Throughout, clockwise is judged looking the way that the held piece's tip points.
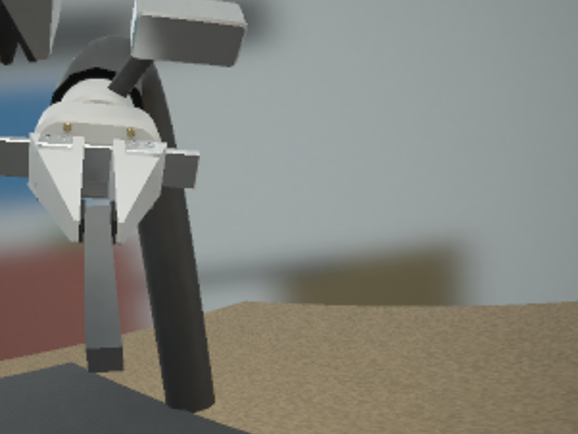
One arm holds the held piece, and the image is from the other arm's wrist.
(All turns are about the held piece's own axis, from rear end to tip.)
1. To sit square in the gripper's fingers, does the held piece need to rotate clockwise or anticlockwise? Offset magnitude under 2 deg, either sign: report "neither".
anticlockwise
